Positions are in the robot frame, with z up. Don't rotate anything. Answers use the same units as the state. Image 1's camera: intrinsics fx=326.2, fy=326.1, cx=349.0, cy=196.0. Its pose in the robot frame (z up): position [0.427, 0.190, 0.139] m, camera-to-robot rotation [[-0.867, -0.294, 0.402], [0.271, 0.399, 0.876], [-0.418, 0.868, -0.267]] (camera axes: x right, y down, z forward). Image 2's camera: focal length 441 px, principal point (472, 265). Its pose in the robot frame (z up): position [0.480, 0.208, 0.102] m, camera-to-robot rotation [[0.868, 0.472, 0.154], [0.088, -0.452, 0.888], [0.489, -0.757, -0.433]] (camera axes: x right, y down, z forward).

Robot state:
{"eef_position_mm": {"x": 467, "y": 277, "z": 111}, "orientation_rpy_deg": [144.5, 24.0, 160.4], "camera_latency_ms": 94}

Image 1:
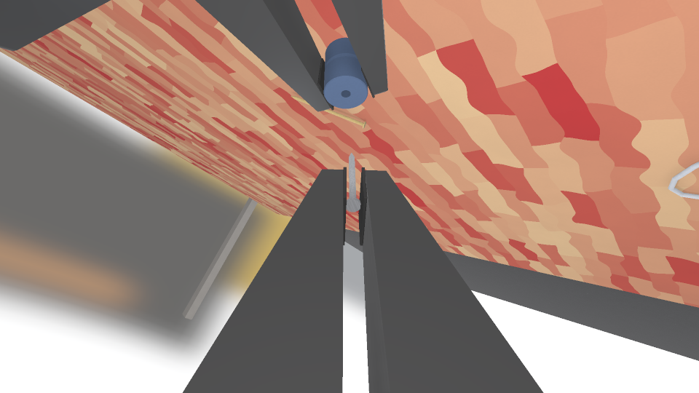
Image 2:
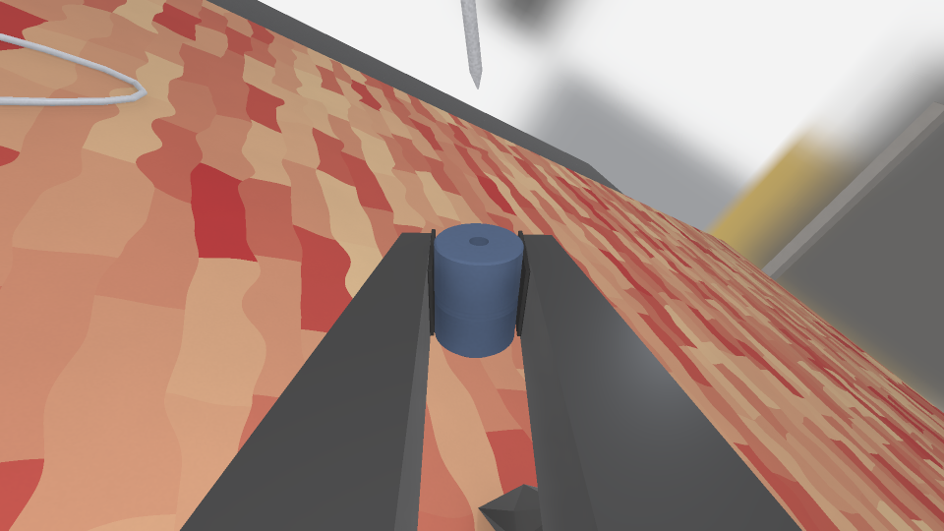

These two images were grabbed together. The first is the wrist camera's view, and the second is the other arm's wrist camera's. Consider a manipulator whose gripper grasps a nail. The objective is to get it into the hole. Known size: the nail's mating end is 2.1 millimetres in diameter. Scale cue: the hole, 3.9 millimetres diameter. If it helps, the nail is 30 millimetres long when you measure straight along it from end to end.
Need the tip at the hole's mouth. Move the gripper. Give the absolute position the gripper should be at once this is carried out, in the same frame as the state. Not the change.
{"x": 481, "y": 277, "z": 87}
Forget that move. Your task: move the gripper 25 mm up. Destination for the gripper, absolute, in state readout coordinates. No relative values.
{"x": 467, "y": 277, "z": 136}
